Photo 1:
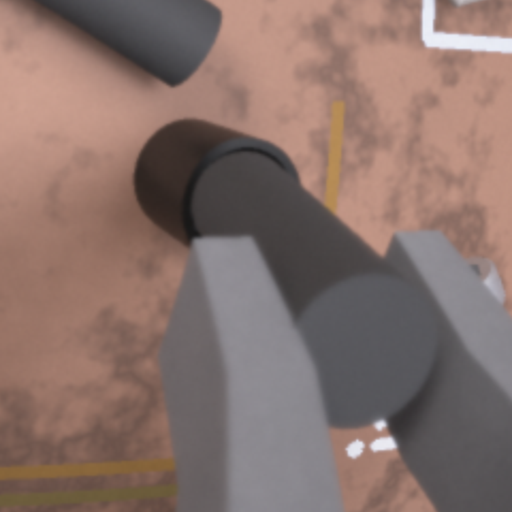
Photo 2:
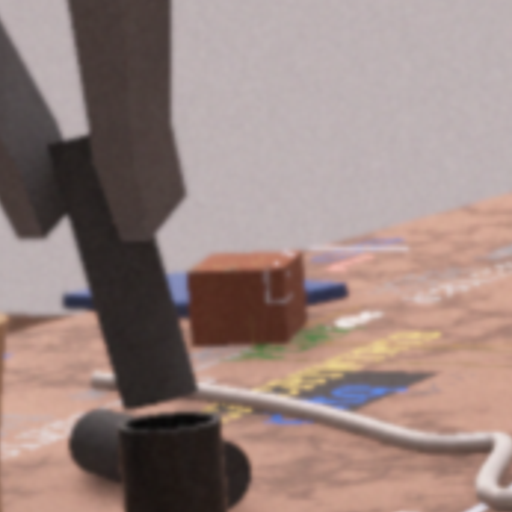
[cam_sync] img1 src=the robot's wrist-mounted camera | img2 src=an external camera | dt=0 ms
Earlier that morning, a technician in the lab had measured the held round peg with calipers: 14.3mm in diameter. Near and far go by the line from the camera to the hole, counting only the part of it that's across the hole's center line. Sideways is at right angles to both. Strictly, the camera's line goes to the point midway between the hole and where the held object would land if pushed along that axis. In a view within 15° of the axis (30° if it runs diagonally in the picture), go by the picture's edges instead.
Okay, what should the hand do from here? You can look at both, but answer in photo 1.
Swing the held round peg's tail end 7° up in the image and 9° away from the camera, pivoting on its leading end. Move the held round peg 2.2 mm away from the camera. Then push it straight in.
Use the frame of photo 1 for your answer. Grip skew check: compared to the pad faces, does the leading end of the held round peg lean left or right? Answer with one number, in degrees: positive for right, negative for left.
+12
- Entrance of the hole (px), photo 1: (243, 204)
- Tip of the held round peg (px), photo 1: (242, 203)
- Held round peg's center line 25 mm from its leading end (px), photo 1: (289, 261)
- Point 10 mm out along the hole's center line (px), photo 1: (274, 220)
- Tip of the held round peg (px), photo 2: (161, 399)
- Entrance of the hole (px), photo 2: (169, 421)
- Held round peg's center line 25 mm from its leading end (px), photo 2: (124, 269)
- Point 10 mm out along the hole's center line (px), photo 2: (165, 368)
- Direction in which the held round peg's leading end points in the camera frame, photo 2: [0.24, 0.96, 0.14]
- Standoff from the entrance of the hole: 3.9 mm
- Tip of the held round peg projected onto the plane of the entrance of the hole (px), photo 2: (162, 419)
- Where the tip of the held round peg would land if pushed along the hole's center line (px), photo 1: (231, 198)
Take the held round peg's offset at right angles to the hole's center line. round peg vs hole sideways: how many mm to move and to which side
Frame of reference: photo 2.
1.2 mm, right
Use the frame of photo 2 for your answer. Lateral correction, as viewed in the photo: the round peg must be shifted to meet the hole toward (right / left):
Right
